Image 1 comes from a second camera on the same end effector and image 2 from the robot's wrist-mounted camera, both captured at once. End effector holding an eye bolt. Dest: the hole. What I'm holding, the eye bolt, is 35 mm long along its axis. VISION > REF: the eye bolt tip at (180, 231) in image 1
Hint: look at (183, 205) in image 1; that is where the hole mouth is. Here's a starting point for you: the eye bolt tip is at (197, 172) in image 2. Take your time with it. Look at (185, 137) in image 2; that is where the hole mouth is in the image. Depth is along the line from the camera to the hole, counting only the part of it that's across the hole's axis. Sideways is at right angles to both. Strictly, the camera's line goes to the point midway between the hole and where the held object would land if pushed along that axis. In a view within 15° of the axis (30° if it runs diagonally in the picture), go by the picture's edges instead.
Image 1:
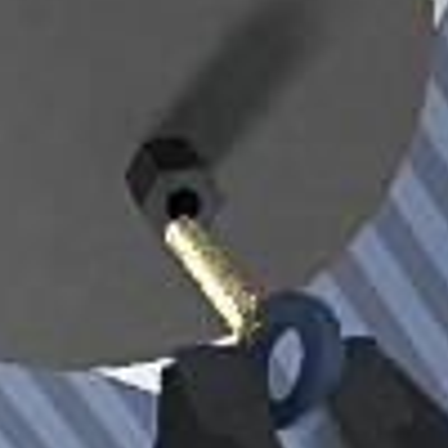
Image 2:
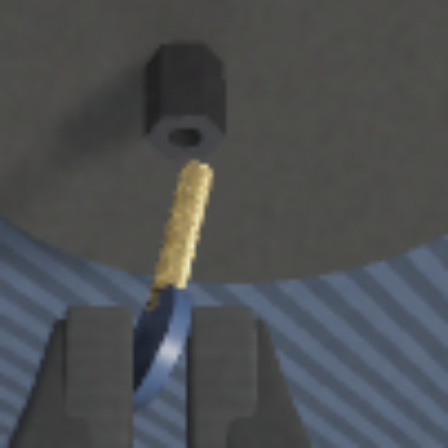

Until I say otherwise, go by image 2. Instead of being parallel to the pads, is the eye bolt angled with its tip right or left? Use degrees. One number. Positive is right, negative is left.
12

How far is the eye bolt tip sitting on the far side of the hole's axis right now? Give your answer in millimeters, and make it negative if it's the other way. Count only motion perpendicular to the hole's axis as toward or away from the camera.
-1

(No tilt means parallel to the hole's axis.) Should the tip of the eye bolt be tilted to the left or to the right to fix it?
The tip should be tilted to the left.

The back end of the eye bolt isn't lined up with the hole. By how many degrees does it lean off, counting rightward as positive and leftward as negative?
-11°

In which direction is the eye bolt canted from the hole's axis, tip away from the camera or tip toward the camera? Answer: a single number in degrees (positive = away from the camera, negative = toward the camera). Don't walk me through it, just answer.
9

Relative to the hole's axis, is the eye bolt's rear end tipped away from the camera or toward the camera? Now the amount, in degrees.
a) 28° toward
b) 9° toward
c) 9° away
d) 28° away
b
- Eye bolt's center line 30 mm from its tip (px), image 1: (293, 377)
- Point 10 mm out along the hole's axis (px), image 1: (199, 236)
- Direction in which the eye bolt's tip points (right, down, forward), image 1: [-0.23, -0.44, 0.87]
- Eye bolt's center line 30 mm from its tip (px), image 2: (148, 364)
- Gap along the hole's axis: 6 mm
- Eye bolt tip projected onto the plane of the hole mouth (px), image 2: (196, 133)
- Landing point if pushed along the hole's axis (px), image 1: (171, 212)
